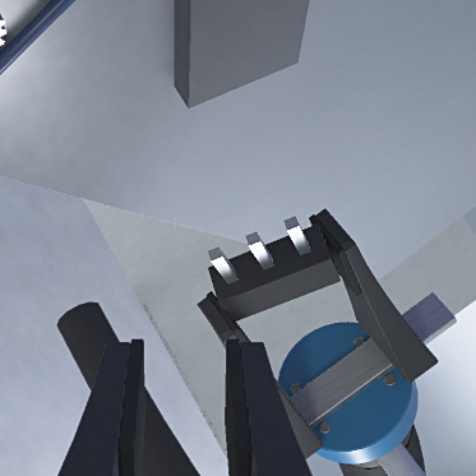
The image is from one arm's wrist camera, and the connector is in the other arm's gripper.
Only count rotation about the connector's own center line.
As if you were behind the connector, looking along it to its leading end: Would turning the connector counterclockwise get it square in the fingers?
no
